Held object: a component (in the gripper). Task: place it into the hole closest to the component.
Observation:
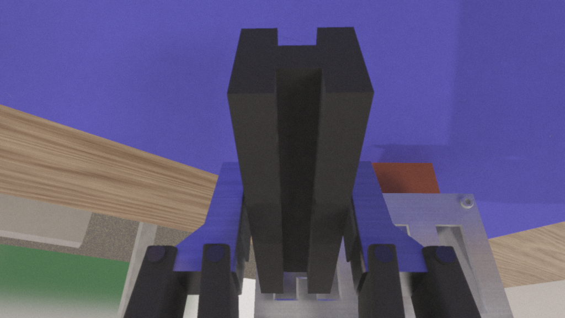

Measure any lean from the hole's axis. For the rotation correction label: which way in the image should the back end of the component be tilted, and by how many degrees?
Right, 2°
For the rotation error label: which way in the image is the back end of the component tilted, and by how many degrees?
Left, 2°
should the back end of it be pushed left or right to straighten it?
right
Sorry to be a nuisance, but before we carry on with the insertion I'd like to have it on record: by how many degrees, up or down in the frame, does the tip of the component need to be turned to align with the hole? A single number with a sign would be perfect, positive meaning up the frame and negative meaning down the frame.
+13°
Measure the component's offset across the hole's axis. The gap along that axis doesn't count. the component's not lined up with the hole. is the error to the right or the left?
to the left
